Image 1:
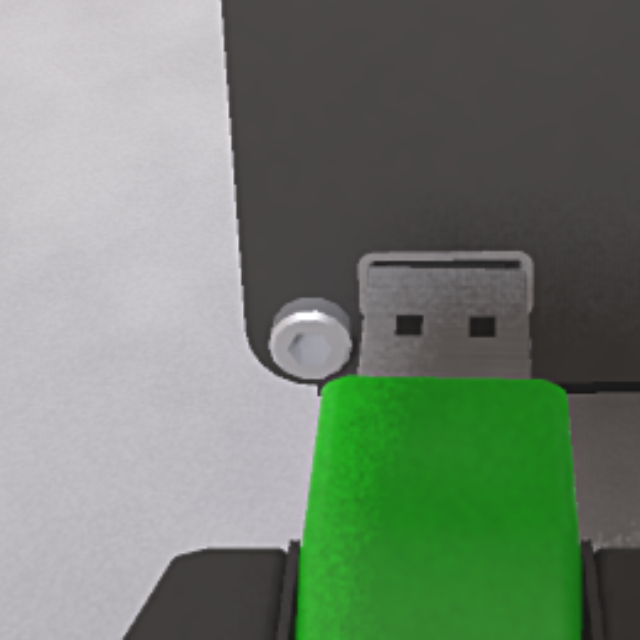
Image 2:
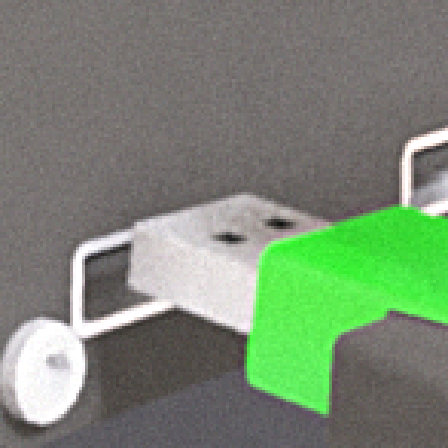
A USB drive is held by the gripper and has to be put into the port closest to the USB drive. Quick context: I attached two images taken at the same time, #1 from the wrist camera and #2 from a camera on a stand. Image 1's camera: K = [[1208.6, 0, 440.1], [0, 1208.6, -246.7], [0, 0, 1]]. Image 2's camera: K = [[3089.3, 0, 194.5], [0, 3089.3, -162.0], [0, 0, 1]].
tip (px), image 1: [447, 288]
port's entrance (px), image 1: [445, 285]
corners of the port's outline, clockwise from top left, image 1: [367, 261], [523, 258], [522, 310], [369, 312]
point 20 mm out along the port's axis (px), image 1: [447, 502]
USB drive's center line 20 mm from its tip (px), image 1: [441, 541]
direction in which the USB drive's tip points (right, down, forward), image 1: [0.02, -0.37, 0.93]
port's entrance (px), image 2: [140, 271]
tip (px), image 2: [187, 238]
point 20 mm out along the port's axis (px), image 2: [376, 332]
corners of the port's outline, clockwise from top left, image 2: [81, 255], [197, 218], [196, 286], [80, 326]
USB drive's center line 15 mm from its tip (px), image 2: [361, 304]
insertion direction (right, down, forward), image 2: [-0.78, -0.11, 0.62]
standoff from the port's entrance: 4.0 mm
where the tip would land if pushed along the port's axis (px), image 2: [142, 227]
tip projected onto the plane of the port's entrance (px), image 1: [447, 253]

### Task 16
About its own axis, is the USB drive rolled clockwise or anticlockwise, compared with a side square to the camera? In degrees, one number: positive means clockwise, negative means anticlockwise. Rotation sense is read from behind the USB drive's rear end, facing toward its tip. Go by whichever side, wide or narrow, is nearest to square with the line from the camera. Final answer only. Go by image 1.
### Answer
-1

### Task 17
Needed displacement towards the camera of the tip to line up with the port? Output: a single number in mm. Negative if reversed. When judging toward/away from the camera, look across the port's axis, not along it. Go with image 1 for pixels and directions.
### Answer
-3.1

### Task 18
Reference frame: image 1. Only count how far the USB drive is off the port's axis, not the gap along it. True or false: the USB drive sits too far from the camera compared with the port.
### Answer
False

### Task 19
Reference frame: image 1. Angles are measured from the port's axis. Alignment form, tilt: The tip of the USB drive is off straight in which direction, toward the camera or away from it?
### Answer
The tip is off straight by 5° toward the camera.
